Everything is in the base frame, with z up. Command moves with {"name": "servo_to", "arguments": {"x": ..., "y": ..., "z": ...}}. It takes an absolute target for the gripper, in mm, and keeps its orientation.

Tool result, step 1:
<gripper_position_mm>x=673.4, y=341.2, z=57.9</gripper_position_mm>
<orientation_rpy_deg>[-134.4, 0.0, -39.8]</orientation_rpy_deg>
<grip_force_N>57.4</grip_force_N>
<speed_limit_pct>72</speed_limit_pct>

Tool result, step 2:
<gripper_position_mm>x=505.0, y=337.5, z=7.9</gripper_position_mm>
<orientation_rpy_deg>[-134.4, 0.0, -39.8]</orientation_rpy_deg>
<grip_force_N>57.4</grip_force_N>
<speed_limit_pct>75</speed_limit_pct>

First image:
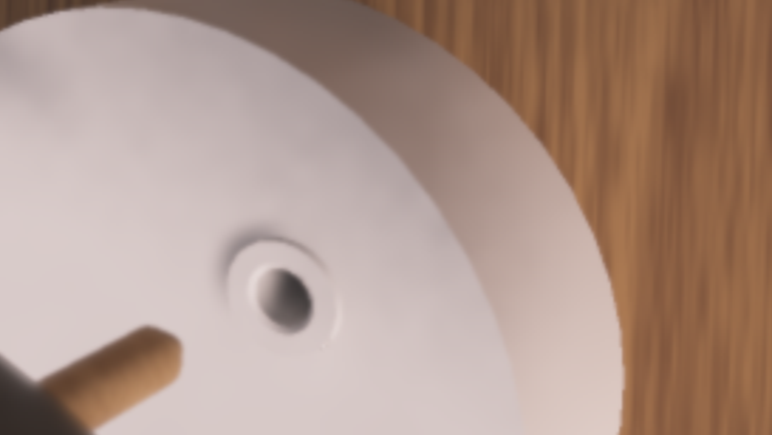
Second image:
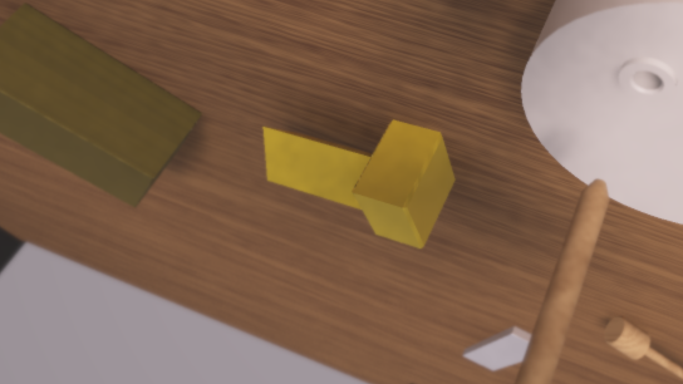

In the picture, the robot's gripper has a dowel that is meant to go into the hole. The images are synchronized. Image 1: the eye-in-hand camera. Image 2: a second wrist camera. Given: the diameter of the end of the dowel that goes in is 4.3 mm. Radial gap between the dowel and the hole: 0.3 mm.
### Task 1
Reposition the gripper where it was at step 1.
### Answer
{"name": "servo_to", "arguments": {"x": 673.4, "y": 341.2, "z": 57.9}}

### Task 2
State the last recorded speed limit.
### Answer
75%
